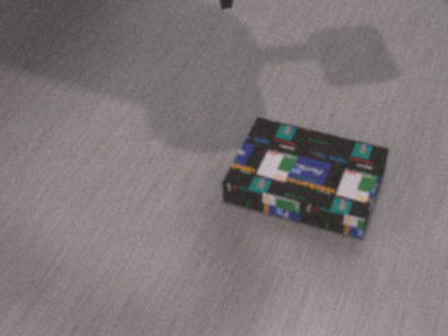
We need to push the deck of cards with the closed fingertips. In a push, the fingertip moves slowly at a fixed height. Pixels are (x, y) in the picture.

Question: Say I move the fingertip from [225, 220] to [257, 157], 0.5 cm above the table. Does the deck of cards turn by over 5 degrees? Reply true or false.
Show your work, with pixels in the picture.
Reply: In the picture, it goes mostly up.
The center of mass is at [306, 174]. Projected to the push's height, it's at [306, 179].
The push's line passes left of the center of mass.
Pushing up, left of the center of mass, turns it clockwise.
Answer: true
